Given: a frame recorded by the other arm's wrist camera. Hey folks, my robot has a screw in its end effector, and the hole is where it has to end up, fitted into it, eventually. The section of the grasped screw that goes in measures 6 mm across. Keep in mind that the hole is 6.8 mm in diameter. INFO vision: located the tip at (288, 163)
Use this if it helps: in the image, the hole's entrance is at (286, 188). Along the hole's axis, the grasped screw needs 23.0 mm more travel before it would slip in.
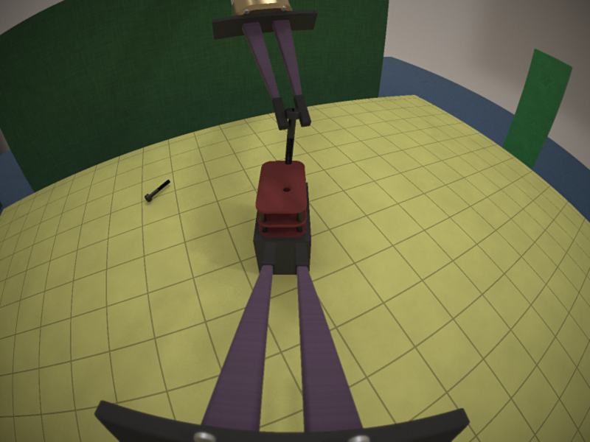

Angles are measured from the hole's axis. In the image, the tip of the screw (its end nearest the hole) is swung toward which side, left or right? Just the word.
left
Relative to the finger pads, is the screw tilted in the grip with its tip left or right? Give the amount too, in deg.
Left, 8°
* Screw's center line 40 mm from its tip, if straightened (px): (287, 117)
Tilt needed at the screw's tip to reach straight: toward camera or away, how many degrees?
Away, 4°
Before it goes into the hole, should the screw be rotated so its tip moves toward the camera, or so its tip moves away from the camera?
It should be rotated so its tip moves away from the camera.
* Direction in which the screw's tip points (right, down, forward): [-0.09, 0.74, 0.66]
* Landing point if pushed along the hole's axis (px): (288, 185)
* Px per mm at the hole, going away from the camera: 0.7
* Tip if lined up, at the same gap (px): (285, 165)
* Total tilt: 7°
